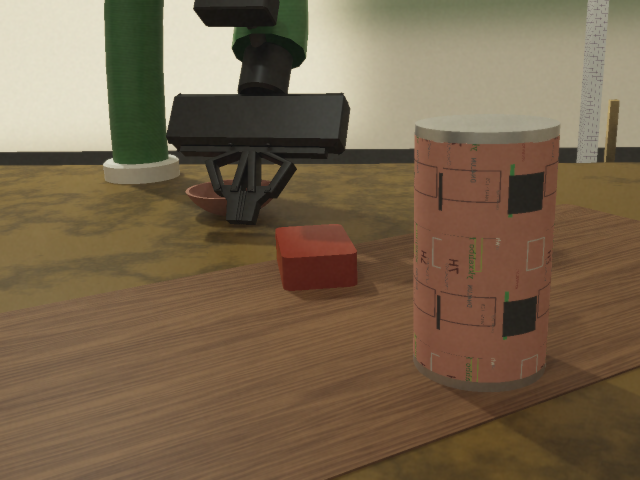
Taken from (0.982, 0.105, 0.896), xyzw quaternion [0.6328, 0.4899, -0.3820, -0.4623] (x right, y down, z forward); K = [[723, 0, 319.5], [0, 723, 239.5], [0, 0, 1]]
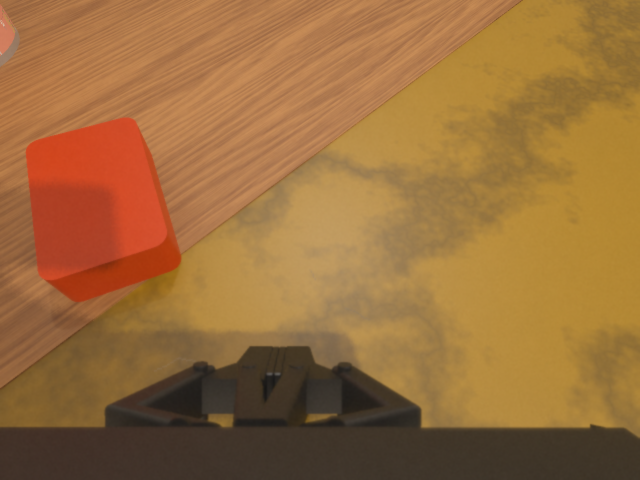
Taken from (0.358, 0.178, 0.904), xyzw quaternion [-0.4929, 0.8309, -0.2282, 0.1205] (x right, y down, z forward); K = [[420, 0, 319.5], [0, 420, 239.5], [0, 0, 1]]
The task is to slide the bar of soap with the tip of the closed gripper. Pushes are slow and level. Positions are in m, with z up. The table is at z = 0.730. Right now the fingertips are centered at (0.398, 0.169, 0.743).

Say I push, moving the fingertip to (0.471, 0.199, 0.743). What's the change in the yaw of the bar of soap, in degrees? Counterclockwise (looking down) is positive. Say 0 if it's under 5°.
0
